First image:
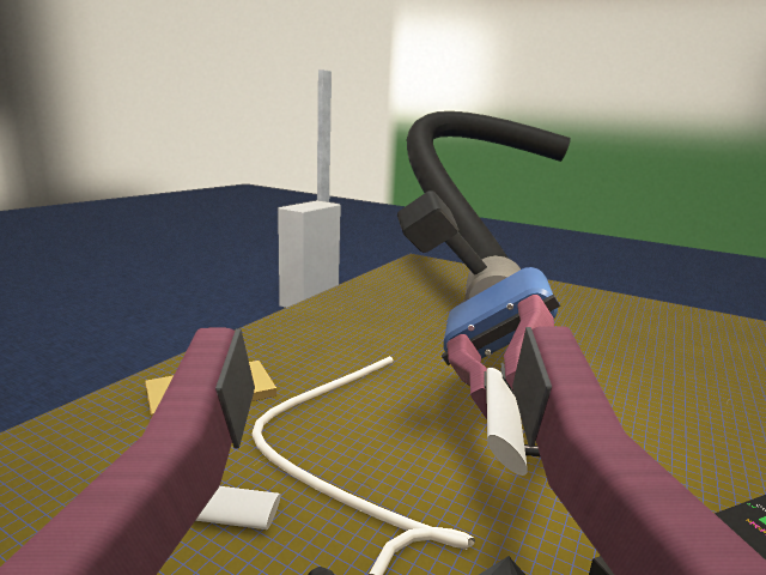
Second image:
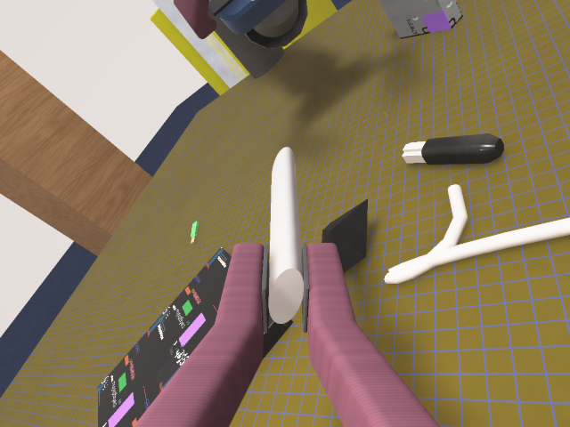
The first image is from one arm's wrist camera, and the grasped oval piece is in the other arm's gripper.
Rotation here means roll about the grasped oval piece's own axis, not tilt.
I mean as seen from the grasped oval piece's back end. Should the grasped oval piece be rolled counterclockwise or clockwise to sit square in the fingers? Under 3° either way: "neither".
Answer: Counterclockwise
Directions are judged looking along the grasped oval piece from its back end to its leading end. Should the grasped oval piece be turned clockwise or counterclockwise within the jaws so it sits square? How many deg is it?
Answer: 8° counterclockwise
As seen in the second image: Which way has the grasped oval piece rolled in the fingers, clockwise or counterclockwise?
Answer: Clockwise
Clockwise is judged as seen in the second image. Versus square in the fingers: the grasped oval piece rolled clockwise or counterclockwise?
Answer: Clockwise
